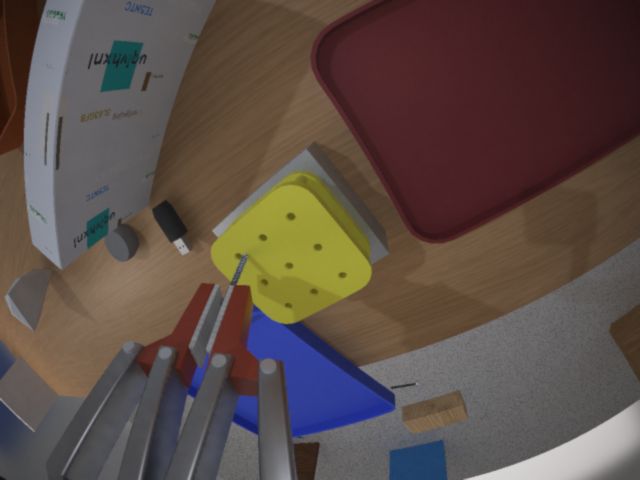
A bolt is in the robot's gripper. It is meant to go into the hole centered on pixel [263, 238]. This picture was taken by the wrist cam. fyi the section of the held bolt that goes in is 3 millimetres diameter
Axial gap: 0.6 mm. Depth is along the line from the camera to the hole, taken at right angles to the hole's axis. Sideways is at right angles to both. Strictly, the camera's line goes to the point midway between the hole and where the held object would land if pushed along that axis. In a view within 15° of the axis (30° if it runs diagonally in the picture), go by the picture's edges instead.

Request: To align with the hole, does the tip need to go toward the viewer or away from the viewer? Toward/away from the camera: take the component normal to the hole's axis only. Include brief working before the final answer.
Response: Tip at (245, 255), hole at (263, 238)
Gap along the axis ≈ 0.6 mm
Pushed straight in, it lands at (246, 254)
Its miss has a component of 22.9 px away from the viewer
Scale that way ≈ 1.79 px/mm
Offset = 22.9 / 1.79 = 12.8 mm
Answer: toward
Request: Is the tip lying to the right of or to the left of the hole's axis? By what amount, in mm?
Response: left, 2.5 mm
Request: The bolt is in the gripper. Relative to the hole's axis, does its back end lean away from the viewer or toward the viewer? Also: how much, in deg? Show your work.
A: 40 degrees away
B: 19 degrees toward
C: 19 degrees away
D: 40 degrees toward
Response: Tip at (245, 255)
10 mm back along its center line: (238, 273)
If it were straight, that would be at (237, 267)
The difference has a component of 5.6 px away from the viewer
At about 1.69 px/mm, that's 5.6 / 1.69 = 3.3 mm
Its back end leans asin(3.3 / 10) = 19° that way, so its tip points toward the viewer
Answer: C
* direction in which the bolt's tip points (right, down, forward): [0.20, -0.76, 0.62]
